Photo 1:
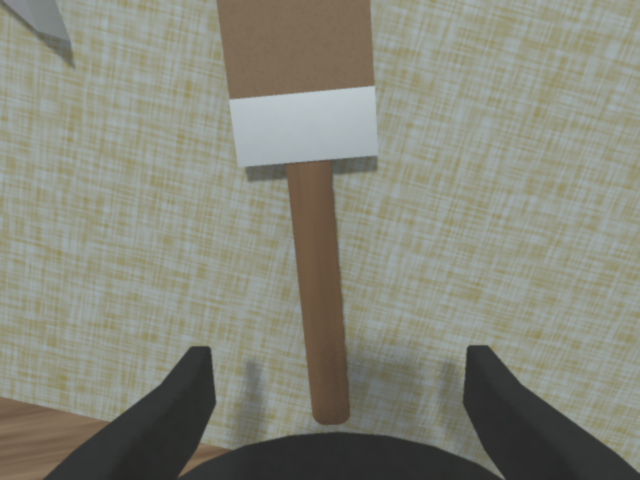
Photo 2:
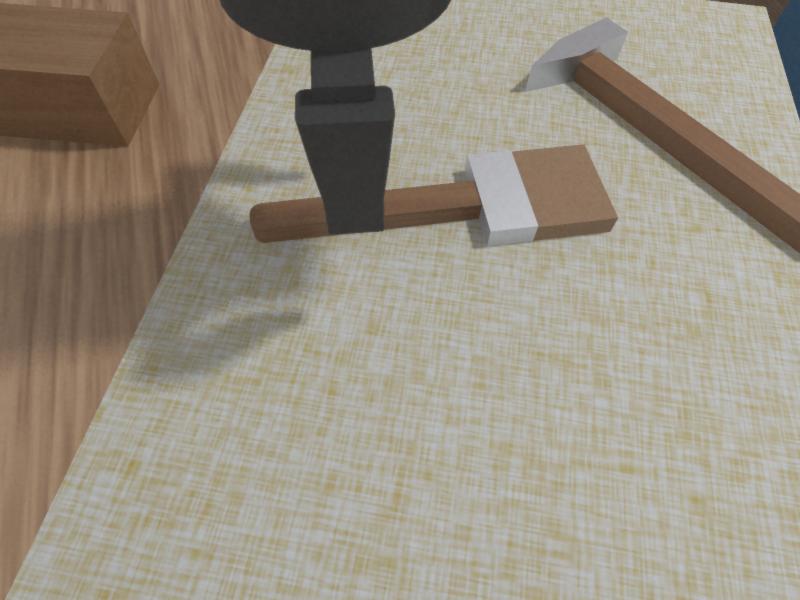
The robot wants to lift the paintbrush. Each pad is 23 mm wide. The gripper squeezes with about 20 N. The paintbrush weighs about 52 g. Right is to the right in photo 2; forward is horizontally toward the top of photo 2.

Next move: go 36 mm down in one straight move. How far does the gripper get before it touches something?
All the way
